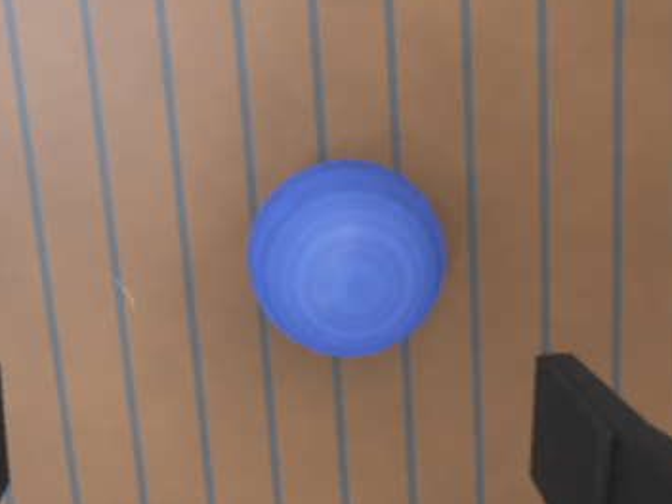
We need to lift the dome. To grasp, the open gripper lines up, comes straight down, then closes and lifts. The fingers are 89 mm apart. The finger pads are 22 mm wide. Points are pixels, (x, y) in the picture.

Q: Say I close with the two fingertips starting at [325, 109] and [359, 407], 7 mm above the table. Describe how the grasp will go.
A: It's held firmly, and lifts cleanly.
